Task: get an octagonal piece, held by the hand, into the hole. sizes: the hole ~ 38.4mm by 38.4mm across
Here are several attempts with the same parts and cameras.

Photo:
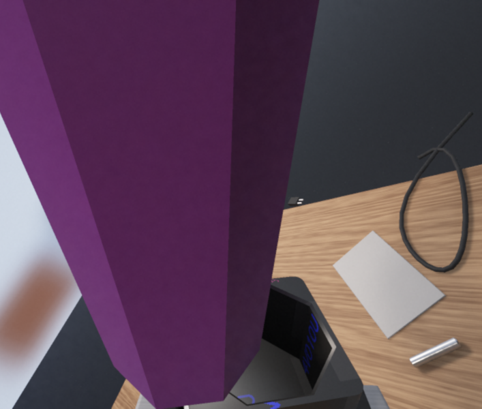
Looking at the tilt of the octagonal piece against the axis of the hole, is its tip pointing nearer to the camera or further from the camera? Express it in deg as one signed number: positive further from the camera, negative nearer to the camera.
+11.1

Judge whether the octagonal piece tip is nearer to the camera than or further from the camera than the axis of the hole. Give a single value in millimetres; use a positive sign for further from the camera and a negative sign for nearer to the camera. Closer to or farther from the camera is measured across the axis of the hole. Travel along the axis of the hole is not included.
-5

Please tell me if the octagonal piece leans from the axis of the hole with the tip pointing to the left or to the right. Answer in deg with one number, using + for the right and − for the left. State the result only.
-0.3
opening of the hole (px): (258, 331)

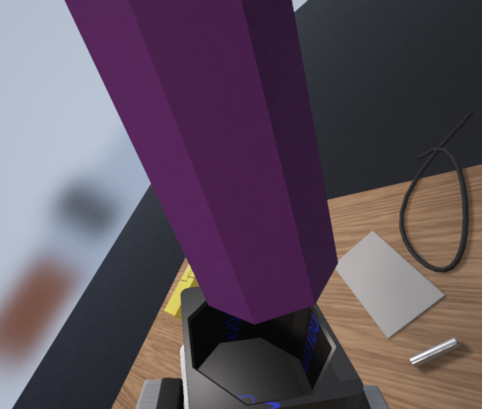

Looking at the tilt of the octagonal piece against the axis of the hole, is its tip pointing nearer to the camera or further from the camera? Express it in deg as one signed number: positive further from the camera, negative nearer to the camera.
+4.9

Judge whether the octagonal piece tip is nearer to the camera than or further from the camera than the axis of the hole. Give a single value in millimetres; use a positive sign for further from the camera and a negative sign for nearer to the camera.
+9

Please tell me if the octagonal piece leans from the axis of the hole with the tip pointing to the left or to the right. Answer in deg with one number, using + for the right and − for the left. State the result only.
+17.4
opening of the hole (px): (258, 331)
